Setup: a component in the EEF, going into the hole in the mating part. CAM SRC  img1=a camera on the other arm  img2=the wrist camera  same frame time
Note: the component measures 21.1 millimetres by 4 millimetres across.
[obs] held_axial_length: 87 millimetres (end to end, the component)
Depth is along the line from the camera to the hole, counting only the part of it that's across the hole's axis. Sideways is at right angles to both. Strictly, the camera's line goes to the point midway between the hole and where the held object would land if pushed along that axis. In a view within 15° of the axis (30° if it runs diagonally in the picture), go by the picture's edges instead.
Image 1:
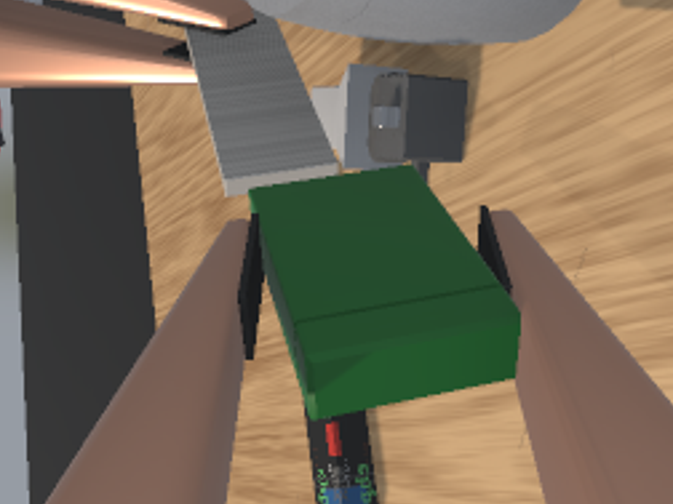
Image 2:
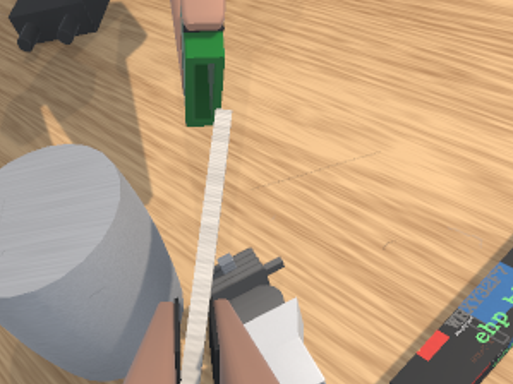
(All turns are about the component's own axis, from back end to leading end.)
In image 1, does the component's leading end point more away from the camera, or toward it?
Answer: toward

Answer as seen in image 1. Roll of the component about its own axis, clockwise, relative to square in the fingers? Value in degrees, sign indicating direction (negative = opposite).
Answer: 0
